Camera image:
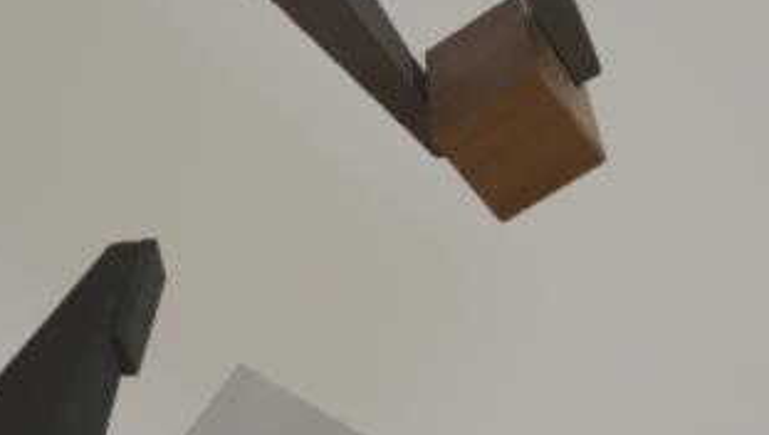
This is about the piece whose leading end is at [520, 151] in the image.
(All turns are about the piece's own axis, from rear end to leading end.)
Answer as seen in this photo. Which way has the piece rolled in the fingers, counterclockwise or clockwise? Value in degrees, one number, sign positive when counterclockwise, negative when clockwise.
5
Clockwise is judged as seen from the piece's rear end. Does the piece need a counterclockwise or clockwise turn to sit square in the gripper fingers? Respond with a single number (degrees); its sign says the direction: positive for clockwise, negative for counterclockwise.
-5
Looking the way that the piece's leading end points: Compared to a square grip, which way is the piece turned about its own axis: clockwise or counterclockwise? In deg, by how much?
clockwise, 5°
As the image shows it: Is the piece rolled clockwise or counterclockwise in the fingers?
counterclockwise
